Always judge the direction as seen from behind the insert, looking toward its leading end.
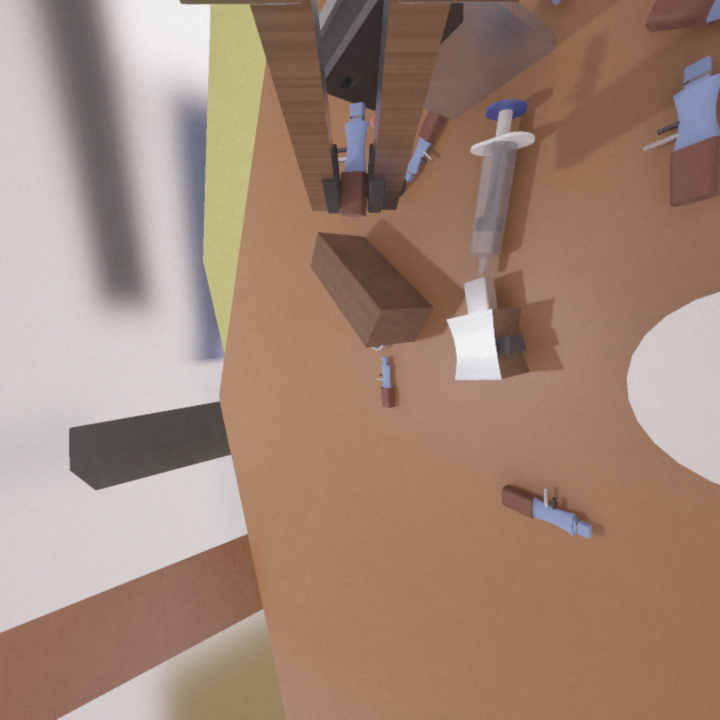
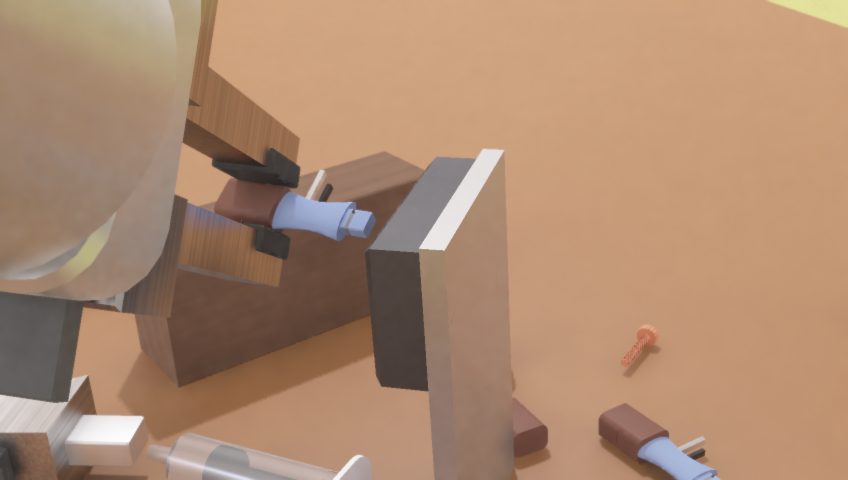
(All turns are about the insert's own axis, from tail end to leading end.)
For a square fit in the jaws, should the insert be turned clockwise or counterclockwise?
Clockwise

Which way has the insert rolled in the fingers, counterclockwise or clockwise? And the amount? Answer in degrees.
27° counterclockwise
